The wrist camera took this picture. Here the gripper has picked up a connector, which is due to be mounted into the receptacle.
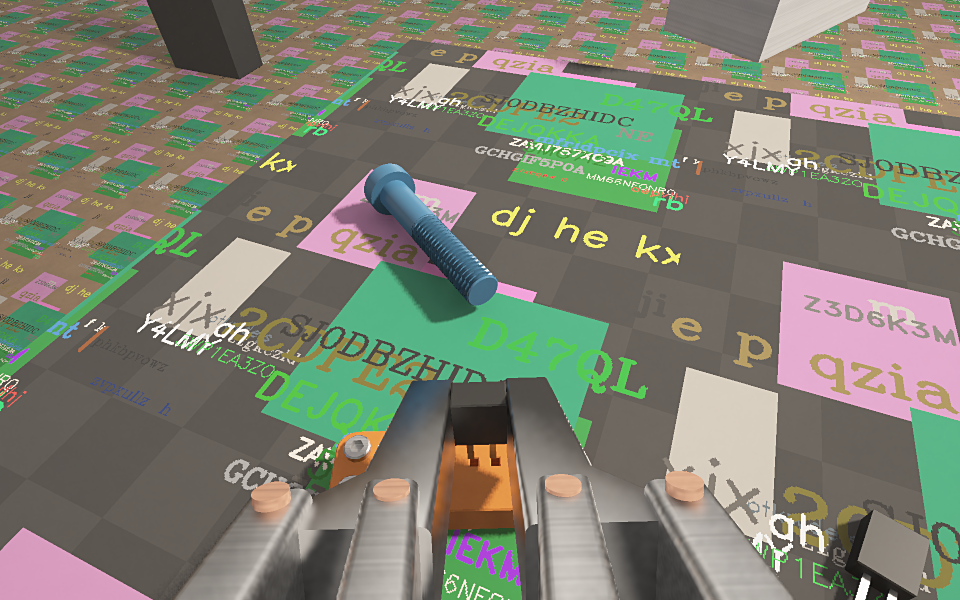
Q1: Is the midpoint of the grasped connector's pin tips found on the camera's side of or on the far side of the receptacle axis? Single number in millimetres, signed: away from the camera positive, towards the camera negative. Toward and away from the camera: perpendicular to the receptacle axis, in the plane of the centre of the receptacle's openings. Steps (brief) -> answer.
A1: Tip at [482, 455], receptacle at [484, 461]
Gap along the axis ≈ 4.1 mm
Pushed straight in, it lands at [482, 464]
Its miss has a component of 2.4 px towards the camera
Scale that way ≈ 3.93 px/mm
Offset = 2.4 / 3.93 = 0.6 mm
Final answer: -0.6
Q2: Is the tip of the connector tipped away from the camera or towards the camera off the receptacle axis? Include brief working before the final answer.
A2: If it were straight, the connector would be seen about 27° from end-on
It's seen about 30° from end-on
Its back end leans 30 - 27 = 3° away from the camera, so its tip points towards the camera
Final answer: towards
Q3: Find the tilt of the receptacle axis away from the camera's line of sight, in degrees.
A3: 27
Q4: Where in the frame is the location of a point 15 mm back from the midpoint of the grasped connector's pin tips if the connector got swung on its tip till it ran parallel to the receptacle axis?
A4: [480, 421]
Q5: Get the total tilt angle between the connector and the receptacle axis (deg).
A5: 3
